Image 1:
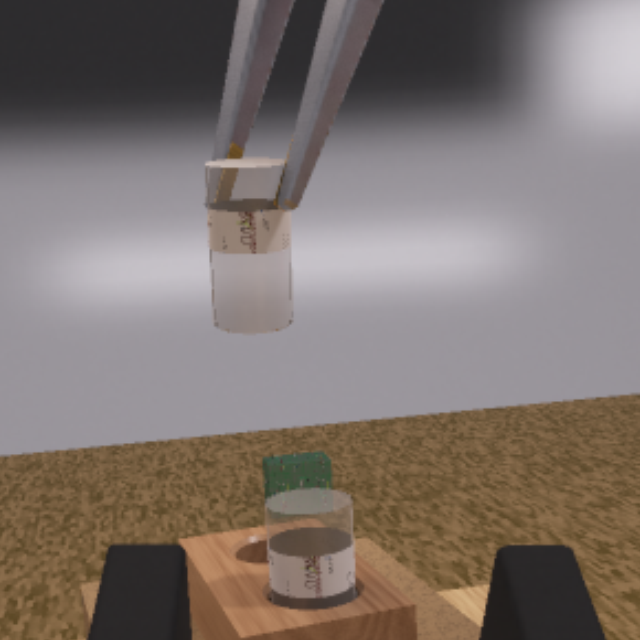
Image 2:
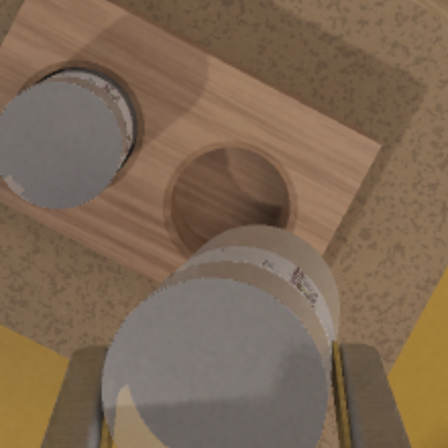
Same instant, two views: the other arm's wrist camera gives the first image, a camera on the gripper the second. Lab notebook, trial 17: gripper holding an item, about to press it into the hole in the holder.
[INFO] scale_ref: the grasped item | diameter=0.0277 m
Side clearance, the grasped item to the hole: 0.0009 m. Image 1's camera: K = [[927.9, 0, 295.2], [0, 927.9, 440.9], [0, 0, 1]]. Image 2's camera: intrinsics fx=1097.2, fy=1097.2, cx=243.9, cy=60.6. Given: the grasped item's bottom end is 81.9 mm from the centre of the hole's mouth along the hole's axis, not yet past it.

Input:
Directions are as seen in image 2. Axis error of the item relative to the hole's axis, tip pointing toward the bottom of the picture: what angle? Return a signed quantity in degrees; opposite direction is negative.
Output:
5
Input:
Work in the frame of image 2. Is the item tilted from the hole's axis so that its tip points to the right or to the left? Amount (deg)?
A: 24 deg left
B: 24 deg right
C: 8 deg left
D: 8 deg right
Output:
D
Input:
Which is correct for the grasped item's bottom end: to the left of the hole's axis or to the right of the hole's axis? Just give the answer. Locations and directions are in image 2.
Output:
Right
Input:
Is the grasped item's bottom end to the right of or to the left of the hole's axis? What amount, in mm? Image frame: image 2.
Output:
4.3 mm right
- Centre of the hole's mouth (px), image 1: (274, 547)
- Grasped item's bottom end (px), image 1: (253, 323)
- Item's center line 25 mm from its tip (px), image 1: (250, 252)
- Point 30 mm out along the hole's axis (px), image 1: (270, 469)
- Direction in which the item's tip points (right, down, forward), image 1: [0.02, 0.92, 0.39]
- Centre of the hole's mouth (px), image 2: (230, 208)
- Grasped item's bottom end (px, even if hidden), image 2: (258, 305)
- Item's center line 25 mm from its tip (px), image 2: (241, 338)
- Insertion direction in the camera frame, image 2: [-0.02, -0.06, 1.00]
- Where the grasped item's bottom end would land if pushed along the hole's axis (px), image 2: (248, 209)
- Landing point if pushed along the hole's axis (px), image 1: (267, 545)
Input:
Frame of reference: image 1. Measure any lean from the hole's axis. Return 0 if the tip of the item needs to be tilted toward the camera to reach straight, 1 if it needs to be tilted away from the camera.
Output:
0
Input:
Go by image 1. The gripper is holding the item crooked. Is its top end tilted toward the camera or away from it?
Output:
toward
